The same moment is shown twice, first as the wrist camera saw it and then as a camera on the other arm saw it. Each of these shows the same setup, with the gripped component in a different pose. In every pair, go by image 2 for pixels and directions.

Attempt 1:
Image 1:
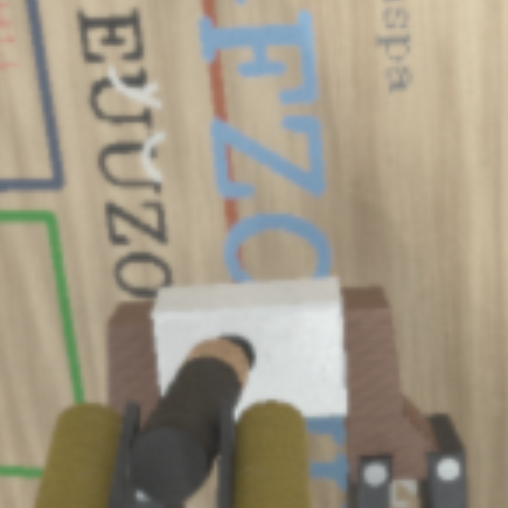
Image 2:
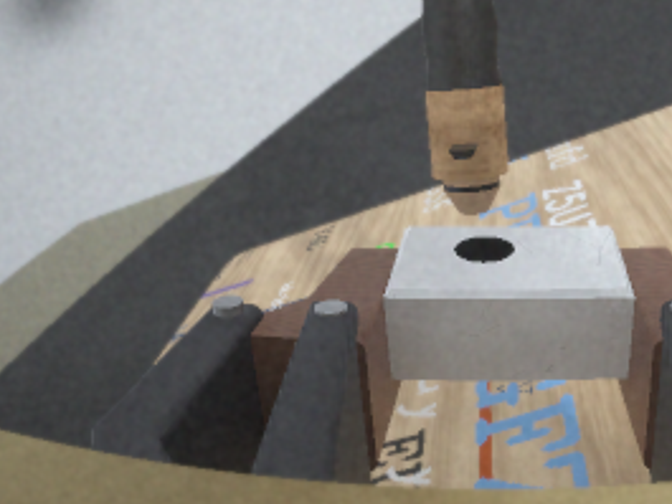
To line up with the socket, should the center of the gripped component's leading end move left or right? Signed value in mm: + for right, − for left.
1.6
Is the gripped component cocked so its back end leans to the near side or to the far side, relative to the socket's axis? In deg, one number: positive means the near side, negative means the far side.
-10

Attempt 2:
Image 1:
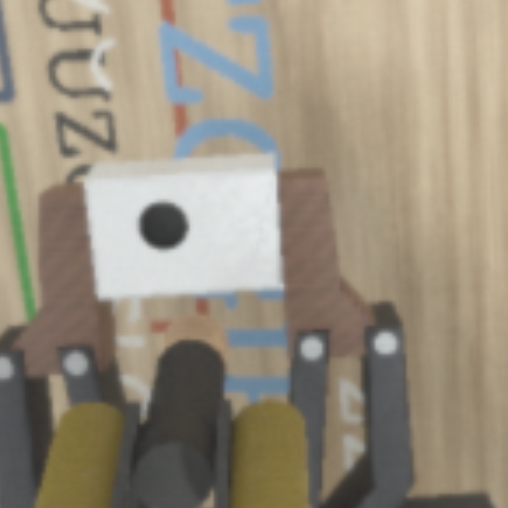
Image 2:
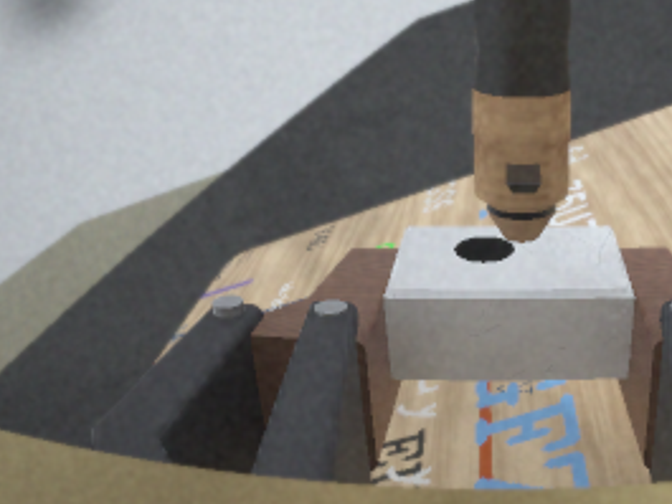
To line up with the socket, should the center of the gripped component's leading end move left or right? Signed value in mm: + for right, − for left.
-5.5
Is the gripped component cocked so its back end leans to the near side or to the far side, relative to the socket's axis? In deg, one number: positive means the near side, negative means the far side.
-1

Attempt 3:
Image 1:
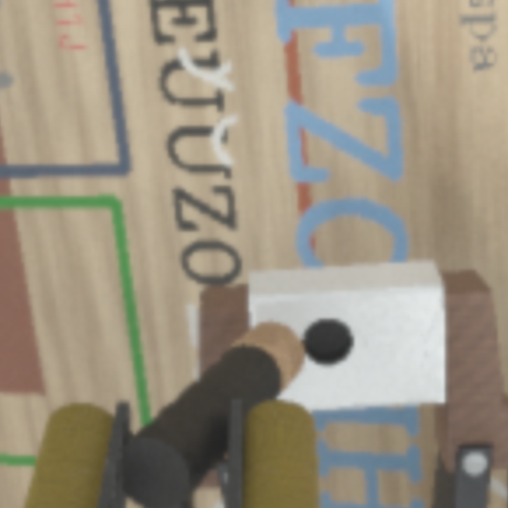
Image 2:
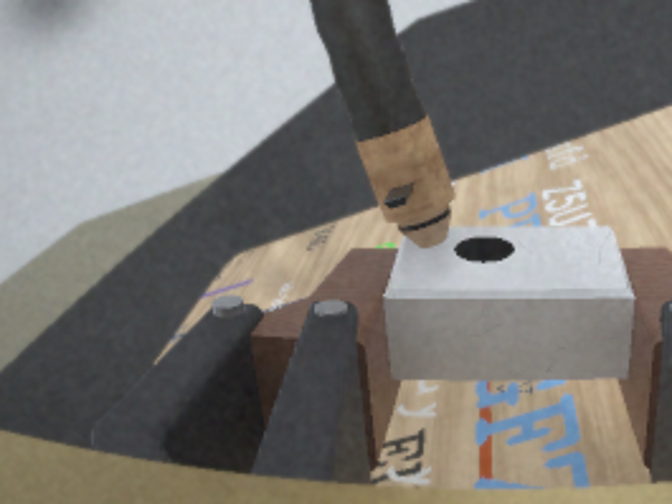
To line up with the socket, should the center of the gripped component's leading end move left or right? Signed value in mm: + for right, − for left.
8.5
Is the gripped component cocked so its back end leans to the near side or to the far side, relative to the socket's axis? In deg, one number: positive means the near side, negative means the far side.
-6

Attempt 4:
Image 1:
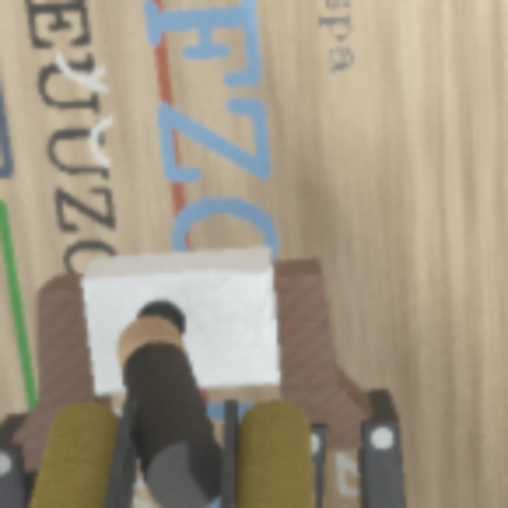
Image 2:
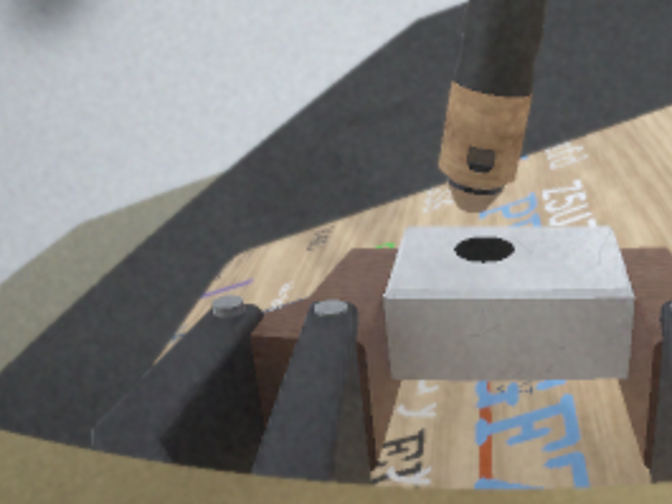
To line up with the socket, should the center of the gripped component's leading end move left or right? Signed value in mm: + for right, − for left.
2.1
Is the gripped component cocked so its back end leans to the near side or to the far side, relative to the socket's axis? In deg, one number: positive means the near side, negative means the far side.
1

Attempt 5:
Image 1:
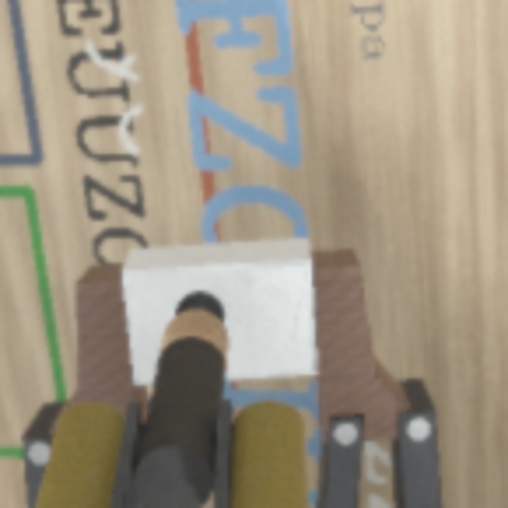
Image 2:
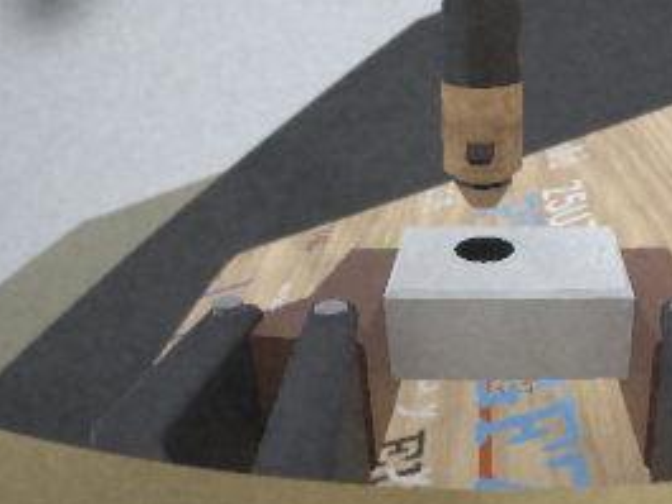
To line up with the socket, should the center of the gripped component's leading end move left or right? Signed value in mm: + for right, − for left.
0.0
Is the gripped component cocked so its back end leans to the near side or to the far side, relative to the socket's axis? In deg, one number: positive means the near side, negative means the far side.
0

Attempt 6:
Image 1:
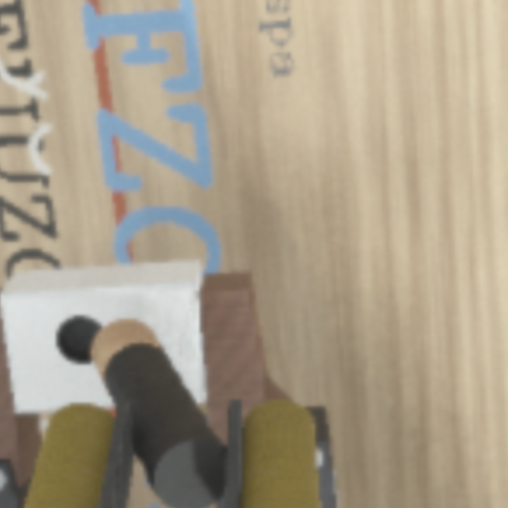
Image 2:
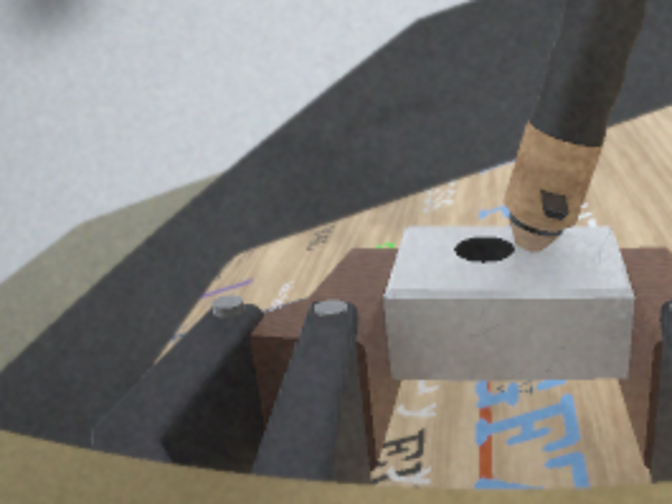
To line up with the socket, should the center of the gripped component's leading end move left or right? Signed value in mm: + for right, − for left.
-7.4
